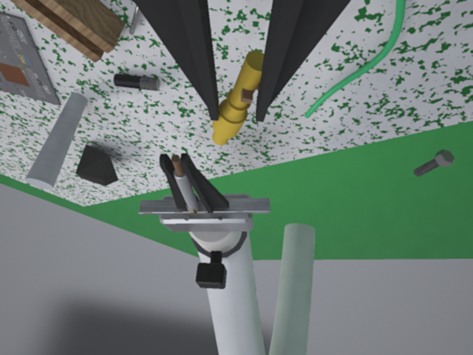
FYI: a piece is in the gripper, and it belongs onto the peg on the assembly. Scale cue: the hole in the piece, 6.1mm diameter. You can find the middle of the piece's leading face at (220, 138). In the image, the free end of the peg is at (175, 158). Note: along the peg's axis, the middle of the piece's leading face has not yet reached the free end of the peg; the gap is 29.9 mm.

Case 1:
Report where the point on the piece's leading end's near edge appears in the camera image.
(221, 145)
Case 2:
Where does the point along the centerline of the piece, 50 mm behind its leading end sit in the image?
(245, 85)
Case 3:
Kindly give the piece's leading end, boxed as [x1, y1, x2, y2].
[211, 130, 228, 145]
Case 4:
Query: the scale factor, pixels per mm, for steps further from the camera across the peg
1.3
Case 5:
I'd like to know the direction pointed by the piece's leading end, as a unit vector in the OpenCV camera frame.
[-0.27, 0.36, 0.89]
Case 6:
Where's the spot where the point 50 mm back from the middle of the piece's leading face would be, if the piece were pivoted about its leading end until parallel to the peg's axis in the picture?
(216, 80)
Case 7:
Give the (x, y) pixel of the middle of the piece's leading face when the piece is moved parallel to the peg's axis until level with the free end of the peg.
(221, 160)
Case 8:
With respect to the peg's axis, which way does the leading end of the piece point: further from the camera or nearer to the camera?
further
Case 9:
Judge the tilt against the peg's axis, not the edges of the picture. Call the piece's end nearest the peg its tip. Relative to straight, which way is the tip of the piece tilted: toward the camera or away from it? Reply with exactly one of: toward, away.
away
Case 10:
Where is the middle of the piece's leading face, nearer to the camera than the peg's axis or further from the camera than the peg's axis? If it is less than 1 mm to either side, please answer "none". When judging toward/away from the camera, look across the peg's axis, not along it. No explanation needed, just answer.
nearer
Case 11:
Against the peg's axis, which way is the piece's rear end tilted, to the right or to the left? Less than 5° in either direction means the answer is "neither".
right
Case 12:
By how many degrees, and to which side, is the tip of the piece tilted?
15° to the left
